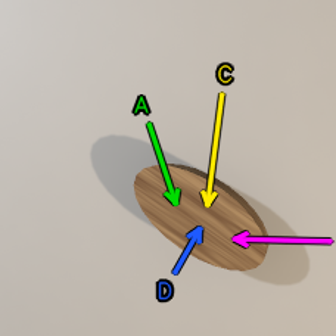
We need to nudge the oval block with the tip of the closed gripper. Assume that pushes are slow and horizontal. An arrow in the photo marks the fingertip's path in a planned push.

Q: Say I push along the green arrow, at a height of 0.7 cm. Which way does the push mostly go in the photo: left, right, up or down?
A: down

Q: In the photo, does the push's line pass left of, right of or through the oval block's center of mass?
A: Left of it

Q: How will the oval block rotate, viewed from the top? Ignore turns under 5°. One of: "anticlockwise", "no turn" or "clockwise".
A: anticlockwise
